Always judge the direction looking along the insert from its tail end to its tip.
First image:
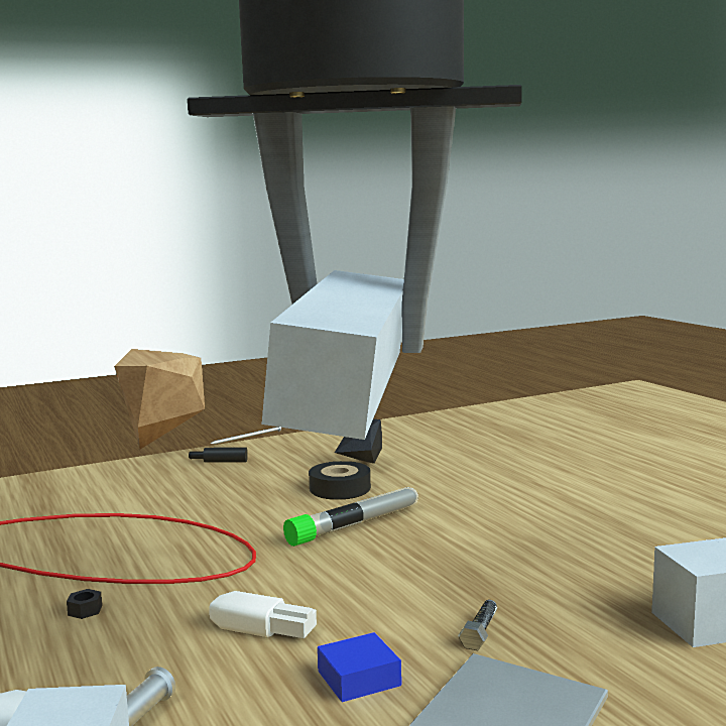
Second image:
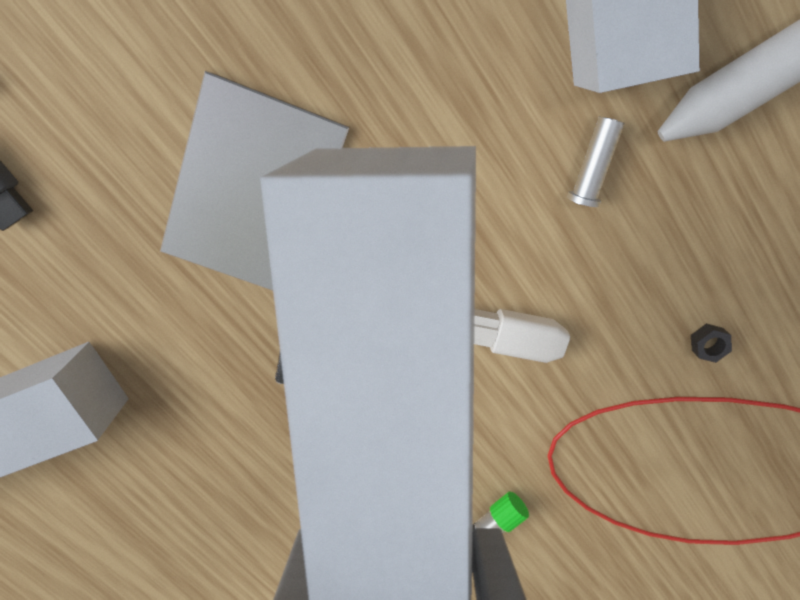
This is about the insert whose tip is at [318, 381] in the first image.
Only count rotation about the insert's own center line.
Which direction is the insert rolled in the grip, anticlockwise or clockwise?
anticlockwise

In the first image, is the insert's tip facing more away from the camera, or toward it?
toward

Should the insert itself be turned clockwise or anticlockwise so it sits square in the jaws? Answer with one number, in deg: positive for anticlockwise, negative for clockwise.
-8
